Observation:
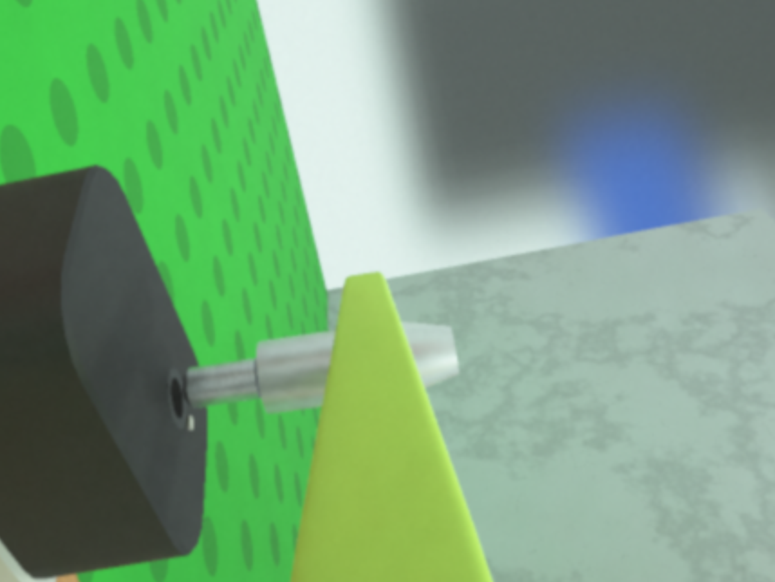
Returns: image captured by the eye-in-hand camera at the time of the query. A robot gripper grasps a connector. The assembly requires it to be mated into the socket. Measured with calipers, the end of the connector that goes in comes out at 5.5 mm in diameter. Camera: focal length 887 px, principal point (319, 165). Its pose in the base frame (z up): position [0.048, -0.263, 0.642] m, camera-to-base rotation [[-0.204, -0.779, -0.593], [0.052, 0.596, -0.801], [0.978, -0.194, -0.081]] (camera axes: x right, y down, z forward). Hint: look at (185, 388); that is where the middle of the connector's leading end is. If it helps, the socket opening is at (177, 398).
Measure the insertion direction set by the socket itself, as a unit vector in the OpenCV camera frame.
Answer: [-0.98, 0.19, 0.08]
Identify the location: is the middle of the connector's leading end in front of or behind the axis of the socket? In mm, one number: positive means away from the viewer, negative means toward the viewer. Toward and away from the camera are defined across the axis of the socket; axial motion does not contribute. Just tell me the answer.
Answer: -1
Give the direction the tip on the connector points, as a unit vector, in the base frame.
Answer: [0.04, -0.01, -1.00]
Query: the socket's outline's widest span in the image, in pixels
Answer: 42
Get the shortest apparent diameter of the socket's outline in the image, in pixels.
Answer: 11
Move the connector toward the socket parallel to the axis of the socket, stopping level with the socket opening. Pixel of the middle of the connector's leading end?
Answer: (174, 390)
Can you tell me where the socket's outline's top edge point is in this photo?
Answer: (174, 377)
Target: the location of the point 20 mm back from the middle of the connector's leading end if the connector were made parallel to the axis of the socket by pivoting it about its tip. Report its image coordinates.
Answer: (327, 363)
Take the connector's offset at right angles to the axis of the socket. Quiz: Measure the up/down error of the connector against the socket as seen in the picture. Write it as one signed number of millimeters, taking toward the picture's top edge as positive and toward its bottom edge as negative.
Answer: +1 mm
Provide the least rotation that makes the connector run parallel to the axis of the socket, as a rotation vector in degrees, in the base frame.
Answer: [1, 2, 0]
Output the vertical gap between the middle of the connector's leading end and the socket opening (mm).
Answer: 2
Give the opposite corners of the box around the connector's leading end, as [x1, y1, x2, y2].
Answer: [182, 374, 189, 402]
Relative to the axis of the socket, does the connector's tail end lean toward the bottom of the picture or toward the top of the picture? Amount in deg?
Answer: 2° down
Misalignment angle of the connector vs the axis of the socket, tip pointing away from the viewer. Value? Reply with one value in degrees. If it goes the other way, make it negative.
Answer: -1
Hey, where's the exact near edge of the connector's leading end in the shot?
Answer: (182, 389)
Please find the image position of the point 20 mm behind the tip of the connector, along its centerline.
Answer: (328, 368)
